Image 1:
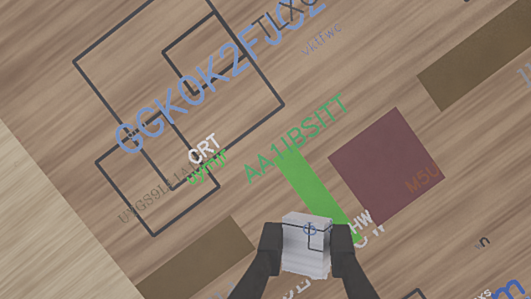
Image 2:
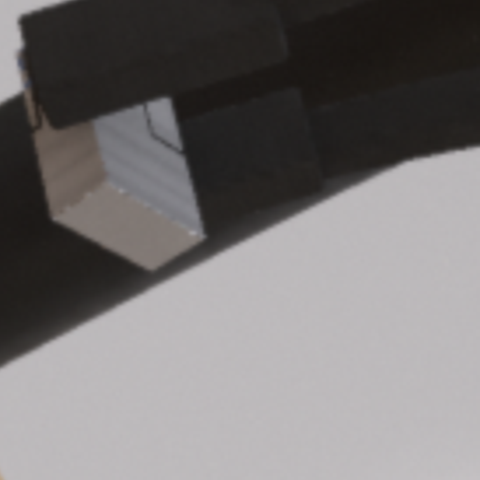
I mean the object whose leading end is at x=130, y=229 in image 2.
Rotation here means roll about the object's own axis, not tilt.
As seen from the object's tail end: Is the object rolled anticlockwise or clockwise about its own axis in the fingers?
Clockwise
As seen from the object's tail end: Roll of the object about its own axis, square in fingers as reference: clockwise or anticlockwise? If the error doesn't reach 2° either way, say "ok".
Clockwise
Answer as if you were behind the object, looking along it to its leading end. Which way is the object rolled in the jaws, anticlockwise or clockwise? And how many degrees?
25° clockwise
